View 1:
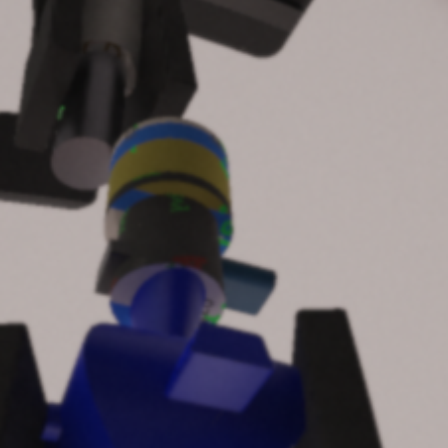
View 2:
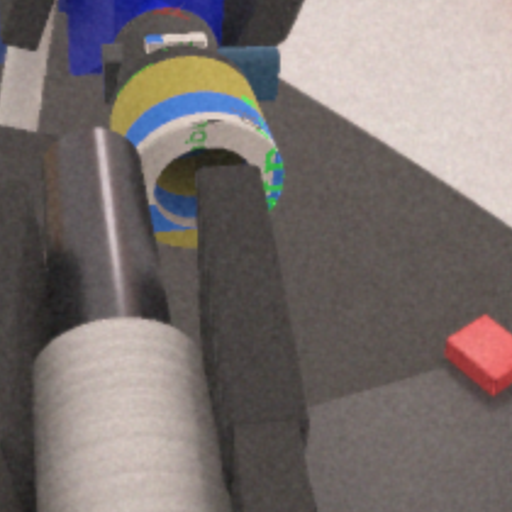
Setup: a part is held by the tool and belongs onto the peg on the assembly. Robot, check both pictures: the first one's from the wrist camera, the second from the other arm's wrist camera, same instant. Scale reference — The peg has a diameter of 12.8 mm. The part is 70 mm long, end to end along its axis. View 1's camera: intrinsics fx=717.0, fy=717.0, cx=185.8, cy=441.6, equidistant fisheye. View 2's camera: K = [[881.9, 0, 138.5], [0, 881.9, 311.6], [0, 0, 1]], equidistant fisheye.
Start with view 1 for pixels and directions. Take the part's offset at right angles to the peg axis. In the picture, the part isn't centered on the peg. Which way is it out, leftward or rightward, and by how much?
Rightward, 15.8 mm

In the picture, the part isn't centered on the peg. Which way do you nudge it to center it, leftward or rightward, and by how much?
Leftward, 15.8 mm

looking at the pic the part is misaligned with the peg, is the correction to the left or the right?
to the left
